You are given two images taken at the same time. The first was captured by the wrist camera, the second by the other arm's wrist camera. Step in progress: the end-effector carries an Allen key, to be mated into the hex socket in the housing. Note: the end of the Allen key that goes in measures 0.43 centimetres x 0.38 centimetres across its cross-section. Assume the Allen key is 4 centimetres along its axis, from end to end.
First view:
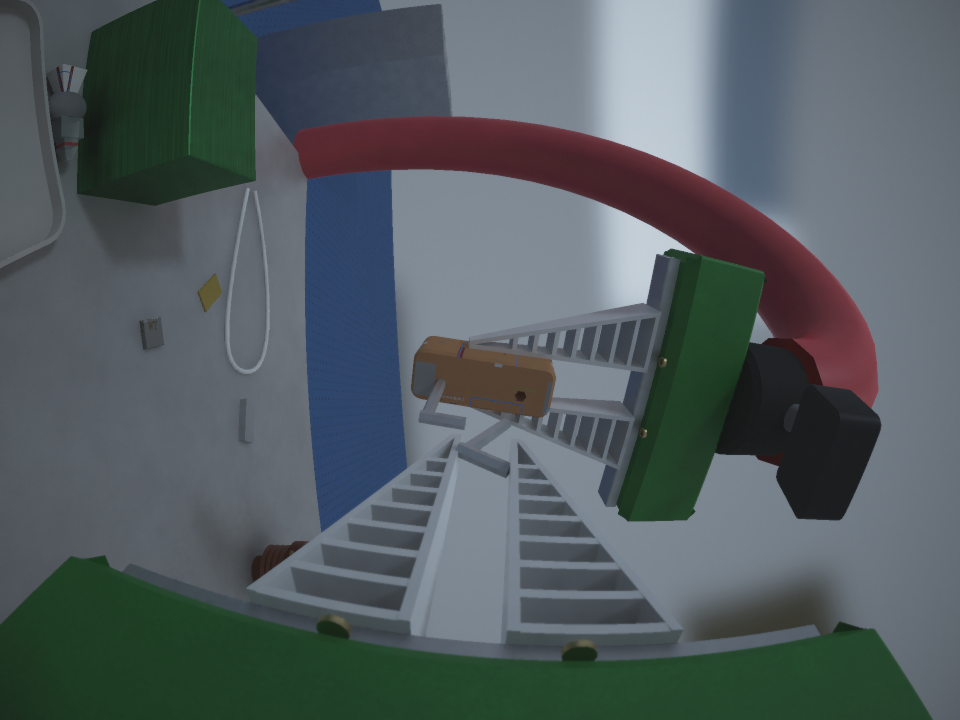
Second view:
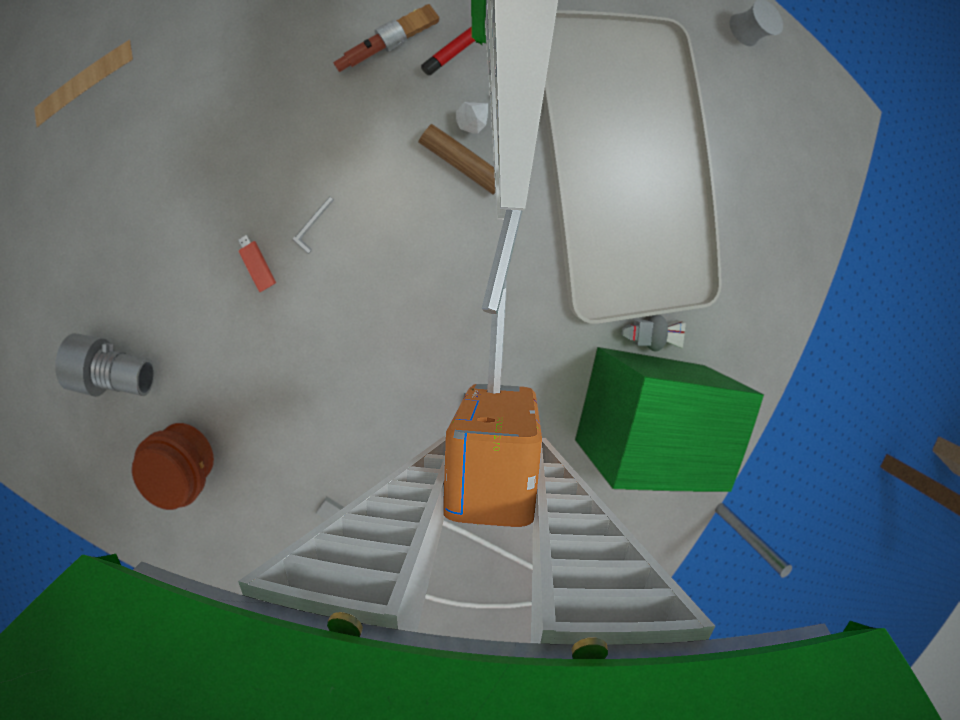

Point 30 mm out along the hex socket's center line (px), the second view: (493, 293)
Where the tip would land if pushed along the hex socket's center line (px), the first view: (507, 396)
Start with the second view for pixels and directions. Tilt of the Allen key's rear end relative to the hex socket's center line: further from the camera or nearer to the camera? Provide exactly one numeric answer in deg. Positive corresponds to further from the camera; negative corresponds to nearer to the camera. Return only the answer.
17.5
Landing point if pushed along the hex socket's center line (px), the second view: (483, 414)
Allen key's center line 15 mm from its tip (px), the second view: (503, 255)
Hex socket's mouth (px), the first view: (520, 396)
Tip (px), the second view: (489, 311)
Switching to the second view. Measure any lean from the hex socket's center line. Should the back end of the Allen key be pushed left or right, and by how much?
Left, 10.3°
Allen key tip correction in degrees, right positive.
10.3
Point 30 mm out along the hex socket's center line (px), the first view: (521, 428)
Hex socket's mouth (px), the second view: (486, 419)
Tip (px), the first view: (505, 423)
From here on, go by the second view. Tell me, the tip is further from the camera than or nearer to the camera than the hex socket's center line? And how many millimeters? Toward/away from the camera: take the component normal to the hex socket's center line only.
5.3 mm further
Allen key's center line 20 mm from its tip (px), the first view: (486, 437)
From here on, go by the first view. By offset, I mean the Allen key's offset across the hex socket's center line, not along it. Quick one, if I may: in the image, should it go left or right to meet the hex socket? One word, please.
right
